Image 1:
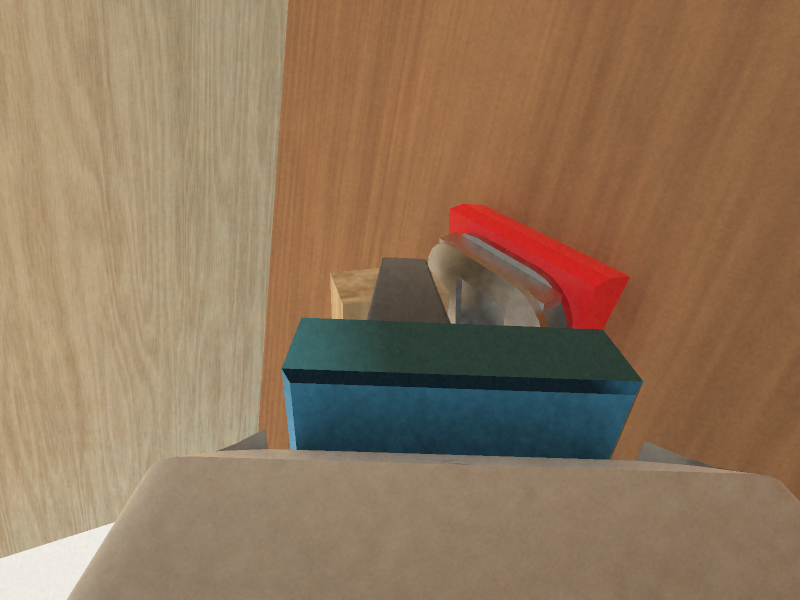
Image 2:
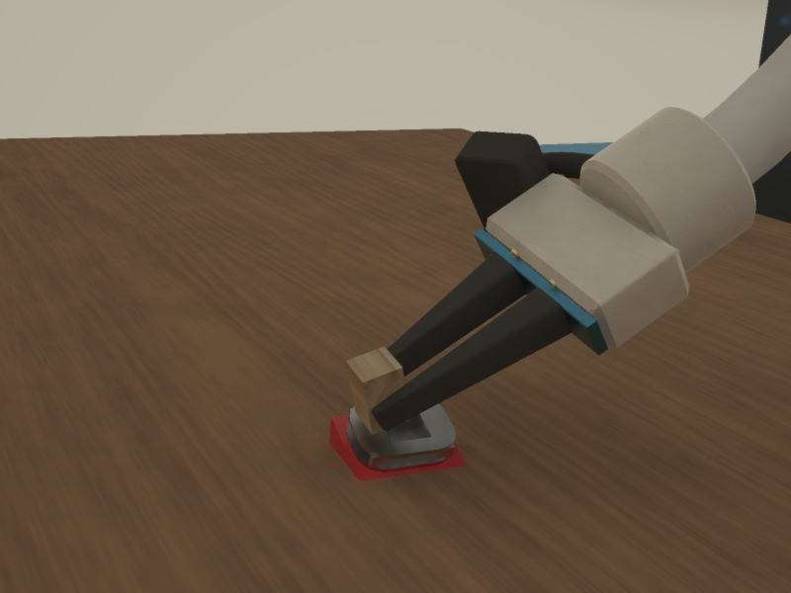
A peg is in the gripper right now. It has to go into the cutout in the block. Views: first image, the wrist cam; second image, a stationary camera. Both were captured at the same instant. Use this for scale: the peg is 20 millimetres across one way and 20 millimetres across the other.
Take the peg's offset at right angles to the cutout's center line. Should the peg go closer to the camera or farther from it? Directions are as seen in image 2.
Farther
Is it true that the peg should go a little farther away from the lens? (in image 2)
Yes
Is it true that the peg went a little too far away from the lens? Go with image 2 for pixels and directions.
No
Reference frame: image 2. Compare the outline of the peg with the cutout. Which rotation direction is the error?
Counterclockwise
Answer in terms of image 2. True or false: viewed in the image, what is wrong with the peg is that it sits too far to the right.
False
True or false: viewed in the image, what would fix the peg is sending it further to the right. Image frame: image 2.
True
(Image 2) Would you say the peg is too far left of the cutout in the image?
Yes
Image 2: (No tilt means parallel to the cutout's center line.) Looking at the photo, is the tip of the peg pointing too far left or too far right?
It's pointing too far right.
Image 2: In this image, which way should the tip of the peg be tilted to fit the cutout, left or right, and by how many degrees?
Left, 18 degrees
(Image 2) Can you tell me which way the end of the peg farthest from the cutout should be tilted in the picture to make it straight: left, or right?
Right
